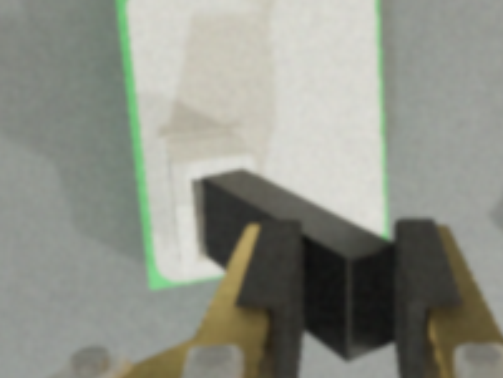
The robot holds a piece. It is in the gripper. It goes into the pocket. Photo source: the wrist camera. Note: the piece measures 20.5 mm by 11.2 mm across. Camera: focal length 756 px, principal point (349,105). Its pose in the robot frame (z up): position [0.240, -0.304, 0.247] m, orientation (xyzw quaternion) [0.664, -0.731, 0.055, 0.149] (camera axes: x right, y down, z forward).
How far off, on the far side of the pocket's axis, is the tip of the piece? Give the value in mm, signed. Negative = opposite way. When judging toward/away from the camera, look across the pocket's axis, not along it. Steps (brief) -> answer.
Tip at (223,211), pocket at (218,215)
Gap along the axis ≈ 14.2 mm
Pushed straight in, it lands at (215,193)
Its miss has a component of 21.8 px closer to the camera
Scale that way ≈ 3.6 px/mm
Offset = 21.8 / 3.6 = 6.1 mm
Final answer: -6.1
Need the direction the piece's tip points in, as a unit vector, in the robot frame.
[0.11, 0.33, -0.94]
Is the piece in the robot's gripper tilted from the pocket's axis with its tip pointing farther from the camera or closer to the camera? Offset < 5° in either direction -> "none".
Closer
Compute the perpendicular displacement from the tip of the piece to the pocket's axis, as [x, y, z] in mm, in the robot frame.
[-6.2, -0.2, -0.5]
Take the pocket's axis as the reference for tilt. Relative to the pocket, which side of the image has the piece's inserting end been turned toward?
Left
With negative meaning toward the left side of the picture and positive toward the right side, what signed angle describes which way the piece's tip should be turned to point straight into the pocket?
+18°
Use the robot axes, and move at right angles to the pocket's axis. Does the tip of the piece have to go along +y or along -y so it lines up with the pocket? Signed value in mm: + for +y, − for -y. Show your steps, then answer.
Move right ≈ -1.5 mm, along [0.27, -0.96, 0.02]
Move farther from the camera ≈ 6.1 mm, along [-0.96, -0.27, -0.08]
y: -1.5 × -0.96 + 6.1 × -0.27 = -0.2 mm
Final answer: -0.2
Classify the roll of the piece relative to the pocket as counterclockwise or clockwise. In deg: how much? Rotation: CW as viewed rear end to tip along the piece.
3° clockwise
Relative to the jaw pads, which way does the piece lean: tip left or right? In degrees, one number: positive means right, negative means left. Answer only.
-37
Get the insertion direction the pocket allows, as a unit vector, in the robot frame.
[0.08, 0.00, -1.00]
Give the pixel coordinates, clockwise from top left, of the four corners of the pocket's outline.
(190,179), (238,173), (245,250), (198,258)
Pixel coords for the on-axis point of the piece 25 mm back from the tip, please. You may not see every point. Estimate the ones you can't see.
(277,244)
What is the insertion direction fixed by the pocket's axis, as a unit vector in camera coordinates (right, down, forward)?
[-0.30, -0.20, 0.93]
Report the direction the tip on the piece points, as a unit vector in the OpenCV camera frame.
[-0.60, -0.18, 0.78]
